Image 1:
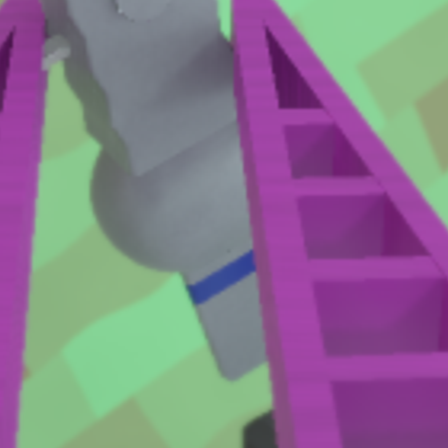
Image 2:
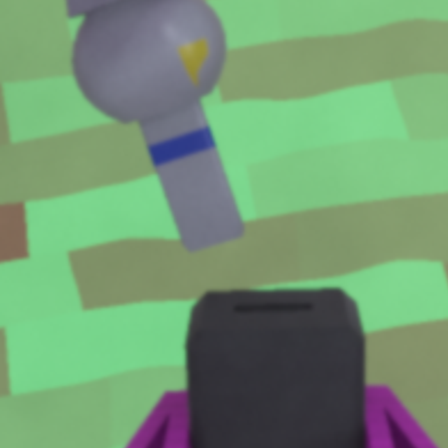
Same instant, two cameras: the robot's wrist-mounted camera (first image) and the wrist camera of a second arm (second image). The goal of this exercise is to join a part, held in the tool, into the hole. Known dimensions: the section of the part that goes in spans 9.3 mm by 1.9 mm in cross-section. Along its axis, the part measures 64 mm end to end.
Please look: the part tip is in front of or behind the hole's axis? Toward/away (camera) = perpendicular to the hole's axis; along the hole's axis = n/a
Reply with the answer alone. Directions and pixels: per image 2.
behind
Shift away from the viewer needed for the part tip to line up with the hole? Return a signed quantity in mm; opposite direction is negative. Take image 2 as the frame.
-10
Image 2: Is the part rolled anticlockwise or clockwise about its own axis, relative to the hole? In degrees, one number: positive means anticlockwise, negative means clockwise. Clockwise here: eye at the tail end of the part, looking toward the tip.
-13
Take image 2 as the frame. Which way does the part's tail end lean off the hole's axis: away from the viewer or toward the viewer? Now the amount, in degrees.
away, 5°
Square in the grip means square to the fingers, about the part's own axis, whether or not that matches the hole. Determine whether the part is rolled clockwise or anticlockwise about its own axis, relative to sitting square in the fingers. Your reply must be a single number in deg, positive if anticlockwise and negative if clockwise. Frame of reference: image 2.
27
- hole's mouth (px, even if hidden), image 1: (364, 416)
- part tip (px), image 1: (257, 361)
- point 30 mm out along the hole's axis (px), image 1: (379, 189)
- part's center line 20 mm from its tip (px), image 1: (209, 232)
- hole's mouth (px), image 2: (272, 307)
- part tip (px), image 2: (216, 243)
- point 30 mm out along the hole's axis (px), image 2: (268, 77)
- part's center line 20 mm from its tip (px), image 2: (167, 106)
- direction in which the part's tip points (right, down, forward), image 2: [0.31, 0.90, 0.32]
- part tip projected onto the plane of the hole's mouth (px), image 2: (217, 286)
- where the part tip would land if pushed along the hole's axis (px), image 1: (256, 404)
